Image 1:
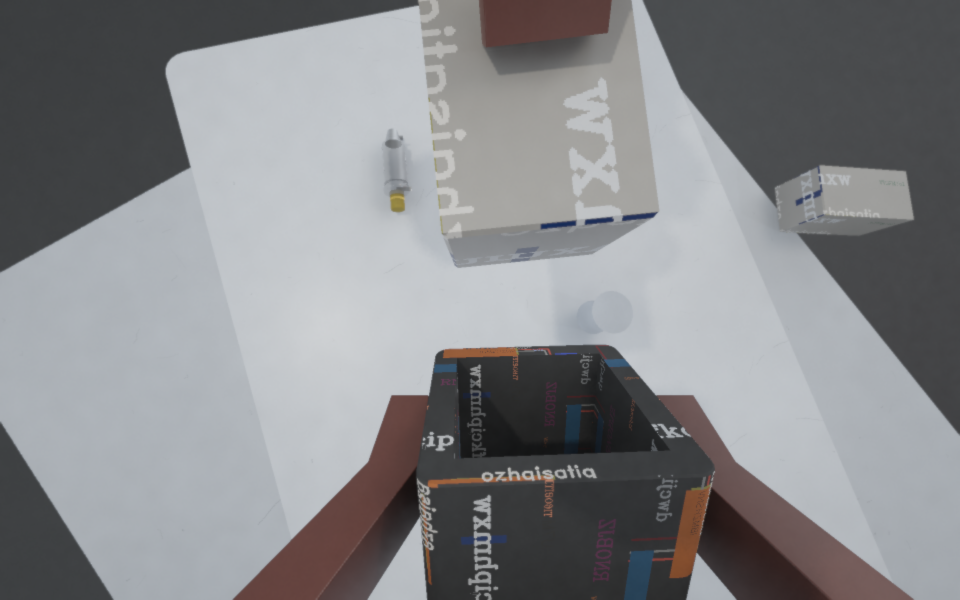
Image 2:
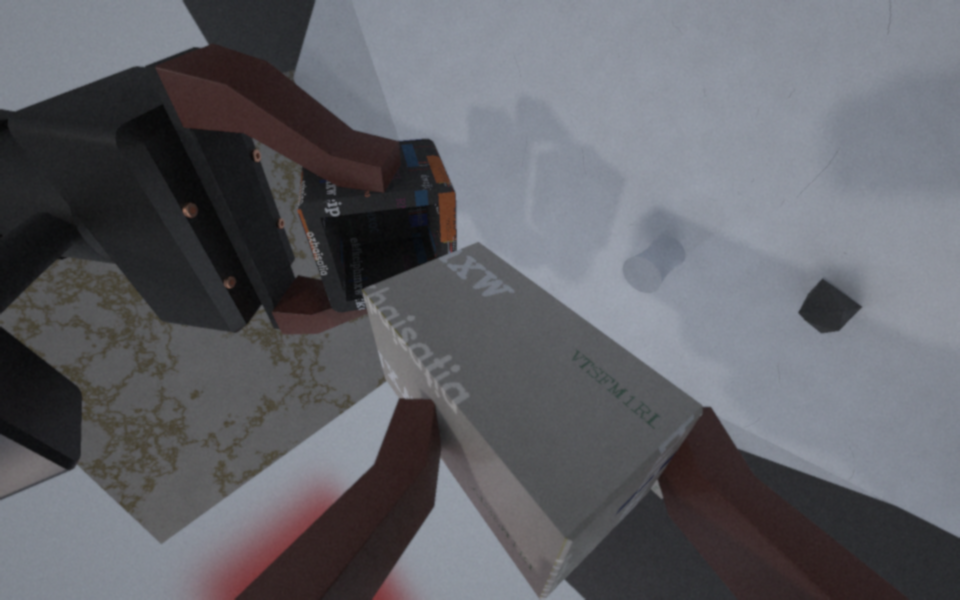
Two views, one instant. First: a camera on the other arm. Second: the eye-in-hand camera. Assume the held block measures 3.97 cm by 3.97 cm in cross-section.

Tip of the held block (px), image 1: (535, 248)
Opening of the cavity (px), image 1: (541, 394)
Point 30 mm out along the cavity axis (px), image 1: (546, 270)
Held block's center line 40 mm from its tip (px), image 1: (516, 82)
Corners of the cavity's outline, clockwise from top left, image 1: (457, 357), (599, 353), (670, 450), (452, 458)
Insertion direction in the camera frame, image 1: [0.01, 0.95, 0.32]
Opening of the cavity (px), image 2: (389, 256)
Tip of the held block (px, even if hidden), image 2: (428, 311)
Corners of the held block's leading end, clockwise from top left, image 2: (364, 289), (474, 243), (475, 326), (386, 374)
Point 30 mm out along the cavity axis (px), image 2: (398, 311)
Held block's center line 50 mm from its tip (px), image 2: (532, 418)
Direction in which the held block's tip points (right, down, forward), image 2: [-0.60, -0.53, 0.60]
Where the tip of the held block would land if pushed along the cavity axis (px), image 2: (414, 250)
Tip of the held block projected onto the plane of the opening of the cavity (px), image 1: (531, 374)
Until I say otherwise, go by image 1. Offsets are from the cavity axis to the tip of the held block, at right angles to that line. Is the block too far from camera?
Yes
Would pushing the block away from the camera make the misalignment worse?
Yes
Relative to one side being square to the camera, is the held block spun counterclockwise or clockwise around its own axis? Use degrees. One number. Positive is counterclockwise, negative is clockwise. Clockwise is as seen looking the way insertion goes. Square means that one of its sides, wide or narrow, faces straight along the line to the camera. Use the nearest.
10
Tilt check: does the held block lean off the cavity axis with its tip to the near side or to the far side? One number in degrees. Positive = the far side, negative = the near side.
-21
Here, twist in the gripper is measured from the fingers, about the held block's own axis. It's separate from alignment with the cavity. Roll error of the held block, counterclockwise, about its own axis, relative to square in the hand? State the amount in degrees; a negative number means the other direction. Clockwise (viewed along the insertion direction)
0
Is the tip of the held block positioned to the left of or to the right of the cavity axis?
Left
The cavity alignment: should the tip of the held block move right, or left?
Right
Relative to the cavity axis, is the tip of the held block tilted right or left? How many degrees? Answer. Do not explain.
Right, 8°
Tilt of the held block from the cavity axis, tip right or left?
Right
